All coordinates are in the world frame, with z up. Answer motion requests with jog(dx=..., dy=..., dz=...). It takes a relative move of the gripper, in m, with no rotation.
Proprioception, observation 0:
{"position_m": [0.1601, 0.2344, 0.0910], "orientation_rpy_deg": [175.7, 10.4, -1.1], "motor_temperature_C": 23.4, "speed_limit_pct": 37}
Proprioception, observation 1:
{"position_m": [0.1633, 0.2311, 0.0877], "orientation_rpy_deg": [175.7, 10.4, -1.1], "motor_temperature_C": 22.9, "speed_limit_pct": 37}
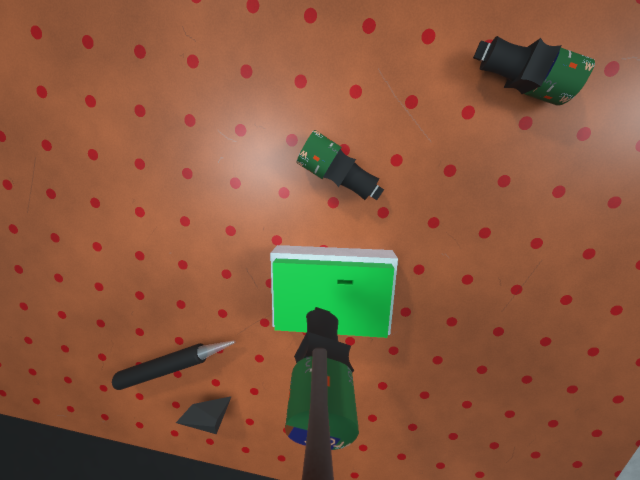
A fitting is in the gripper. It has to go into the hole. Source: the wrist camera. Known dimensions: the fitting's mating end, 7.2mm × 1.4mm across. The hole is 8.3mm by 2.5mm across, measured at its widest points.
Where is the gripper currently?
[0.1633, 0.2311, 0.0877]

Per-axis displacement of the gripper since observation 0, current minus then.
[0.0032, -0.0033, -0.0033]
